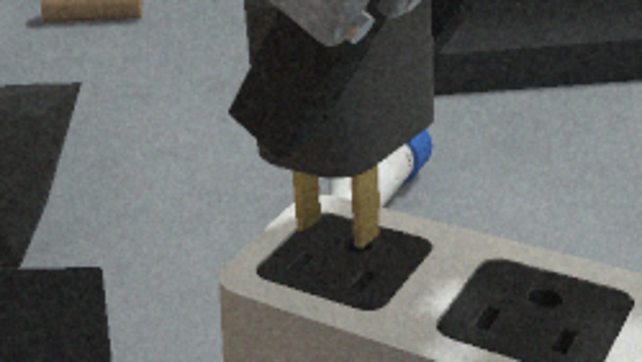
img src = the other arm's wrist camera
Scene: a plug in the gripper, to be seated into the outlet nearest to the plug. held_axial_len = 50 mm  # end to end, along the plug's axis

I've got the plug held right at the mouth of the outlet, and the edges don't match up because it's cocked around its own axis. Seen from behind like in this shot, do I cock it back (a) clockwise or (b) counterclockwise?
b

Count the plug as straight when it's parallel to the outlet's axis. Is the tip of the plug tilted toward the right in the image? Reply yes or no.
yes

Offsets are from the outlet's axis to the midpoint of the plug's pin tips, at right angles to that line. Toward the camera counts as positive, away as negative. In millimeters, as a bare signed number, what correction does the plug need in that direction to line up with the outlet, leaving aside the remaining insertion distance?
3.2

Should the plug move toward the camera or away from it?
toward

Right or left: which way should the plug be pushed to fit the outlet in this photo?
It should be pushed to the left.
